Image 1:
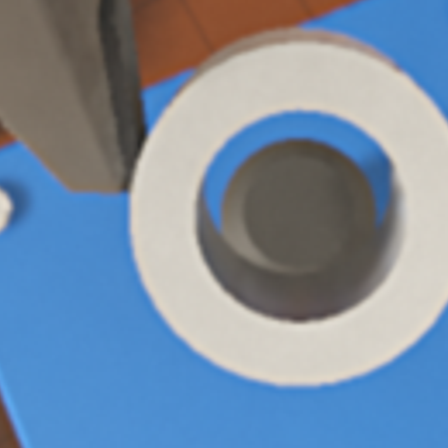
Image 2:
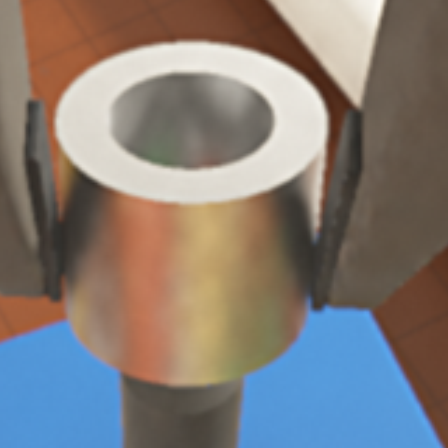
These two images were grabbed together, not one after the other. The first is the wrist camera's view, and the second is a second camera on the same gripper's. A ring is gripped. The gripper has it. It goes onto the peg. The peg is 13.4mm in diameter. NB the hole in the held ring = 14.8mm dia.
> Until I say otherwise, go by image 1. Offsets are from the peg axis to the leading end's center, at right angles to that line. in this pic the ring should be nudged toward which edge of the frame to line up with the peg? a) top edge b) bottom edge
b
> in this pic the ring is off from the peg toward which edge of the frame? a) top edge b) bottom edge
a
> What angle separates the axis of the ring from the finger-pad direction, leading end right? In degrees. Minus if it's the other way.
-1
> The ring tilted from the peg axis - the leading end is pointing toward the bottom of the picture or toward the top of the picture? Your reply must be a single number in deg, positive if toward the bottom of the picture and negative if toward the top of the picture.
-17
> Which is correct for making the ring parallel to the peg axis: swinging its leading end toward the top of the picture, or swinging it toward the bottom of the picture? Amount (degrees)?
17° down
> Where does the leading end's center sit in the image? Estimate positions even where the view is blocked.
[297, 180]
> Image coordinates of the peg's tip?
[298, 212]
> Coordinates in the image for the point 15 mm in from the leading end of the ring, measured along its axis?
[299, 206]
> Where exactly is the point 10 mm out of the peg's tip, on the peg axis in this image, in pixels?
[300, 193]
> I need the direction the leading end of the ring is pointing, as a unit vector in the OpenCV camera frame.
[0.03, -0.28, 0.96]
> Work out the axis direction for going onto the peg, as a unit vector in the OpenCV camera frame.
[0.03, 0.00, 1.00]
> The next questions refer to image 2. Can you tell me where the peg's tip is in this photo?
[182, 348]
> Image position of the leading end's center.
[186, 303]
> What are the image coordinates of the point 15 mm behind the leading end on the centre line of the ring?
[189, 176]
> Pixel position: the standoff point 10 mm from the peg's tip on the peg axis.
[184, 295]
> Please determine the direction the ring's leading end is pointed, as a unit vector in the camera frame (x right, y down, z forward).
[0.02, 0.65, 0.76]
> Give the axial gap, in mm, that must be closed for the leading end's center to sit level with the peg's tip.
10.0 mm
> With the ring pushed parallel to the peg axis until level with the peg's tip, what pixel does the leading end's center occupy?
[185, 356]
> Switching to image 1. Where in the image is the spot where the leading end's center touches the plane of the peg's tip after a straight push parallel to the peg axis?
[295, 201]
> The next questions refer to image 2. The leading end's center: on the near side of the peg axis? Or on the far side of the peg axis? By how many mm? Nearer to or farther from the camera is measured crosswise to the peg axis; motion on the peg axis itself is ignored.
1.0 mm to the near side
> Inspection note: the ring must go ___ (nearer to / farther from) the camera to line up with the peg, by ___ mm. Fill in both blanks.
Farther from, 1.0 mm
